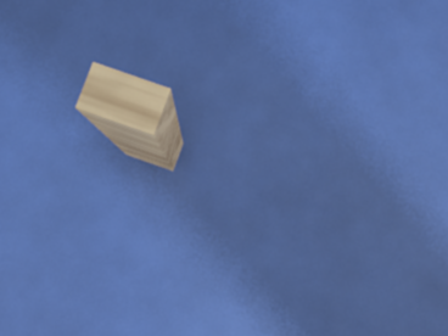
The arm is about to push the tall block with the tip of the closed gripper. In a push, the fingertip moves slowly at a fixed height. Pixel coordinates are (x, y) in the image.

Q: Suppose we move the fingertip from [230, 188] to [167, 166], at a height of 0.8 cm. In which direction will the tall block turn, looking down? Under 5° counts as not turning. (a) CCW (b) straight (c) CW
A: c
